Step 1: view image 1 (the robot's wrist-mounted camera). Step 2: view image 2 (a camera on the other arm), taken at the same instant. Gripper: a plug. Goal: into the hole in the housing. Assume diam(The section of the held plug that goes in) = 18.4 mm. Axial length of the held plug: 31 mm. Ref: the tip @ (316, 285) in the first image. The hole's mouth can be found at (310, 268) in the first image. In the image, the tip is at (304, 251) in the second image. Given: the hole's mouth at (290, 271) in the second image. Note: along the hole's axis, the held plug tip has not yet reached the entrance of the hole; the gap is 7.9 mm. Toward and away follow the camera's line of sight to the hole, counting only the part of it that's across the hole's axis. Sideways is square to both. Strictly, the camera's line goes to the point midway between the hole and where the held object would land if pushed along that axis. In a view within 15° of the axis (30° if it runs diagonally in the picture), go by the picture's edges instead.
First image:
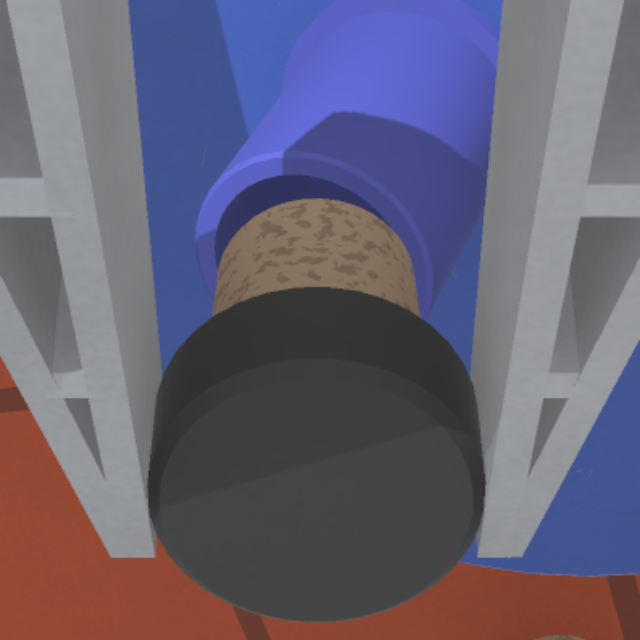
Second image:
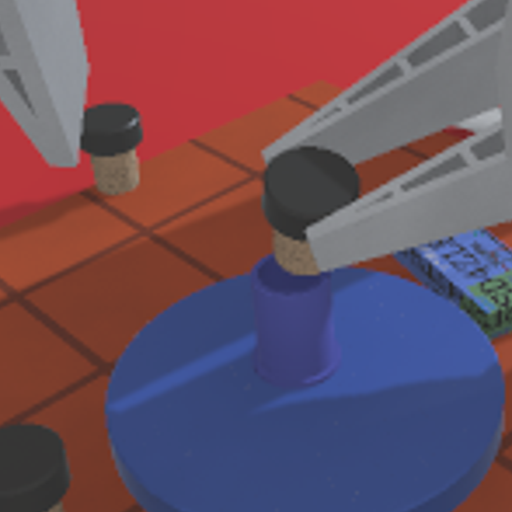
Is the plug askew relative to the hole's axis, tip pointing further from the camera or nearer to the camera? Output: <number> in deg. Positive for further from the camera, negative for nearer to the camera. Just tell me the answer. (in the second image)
18
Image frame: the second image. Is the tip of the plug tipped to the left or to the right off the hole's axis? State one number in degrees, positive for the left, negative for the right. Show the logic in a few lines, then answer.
Tip at (304, 251)
30 mm back along its center line: (312, 180)
If it were straight, that would be at (298, 159)
The difference has a component of 12.2 px to the right
At about 3.76 px/mm, that's 12.2 / 3.76 = 3.2 mm
Its tail end leans asin(3.2 / 30) = 6° that way, so its tip points to the left
Answer: 6
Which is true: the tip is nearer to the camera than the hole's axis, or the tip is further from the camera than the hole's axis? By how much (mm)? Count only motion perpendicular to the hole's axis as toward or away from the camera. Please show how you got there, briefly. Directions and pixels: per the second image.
The second image: tip at (304, 251), hole at (290, 271)
The first image: tip at (316, 285), hole at (310, 268)
Let g be the gap along the axis, d the offset away from the second image's camera, and s the offset to the right in the second image
s ≈ 4.4 mm
In the second image it looks 5.5 mm out along the axis: 0.81 g + 0.58 d = 5.5
In the first image it looks 1.2 mm across the axis (right is positive): -0.99 d - 0.11 s = 1.2
Solving: g = 8.0 mm, d = -1.7 mm
Answer: Nearer, 1.7 mm
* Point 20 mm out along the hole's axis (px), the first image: (235, 387)
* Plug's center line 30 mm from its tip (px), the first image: (316, 502)
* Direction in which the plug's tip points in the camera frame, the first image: [-0.01, -0.67, 0.74]
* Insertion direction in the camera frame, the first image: [0.31, -0.63, 0.71]
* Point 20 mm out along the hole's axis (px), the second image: (285, 213)
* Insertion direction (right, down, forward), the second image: [0.06, 0.85, 0.53]
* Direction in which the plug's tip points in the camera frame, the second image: [-0.07, 0.66, 0.75]
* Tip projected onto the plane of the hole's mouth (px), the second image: (305, 274)
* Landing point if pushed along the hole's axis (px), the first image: (343, 240)
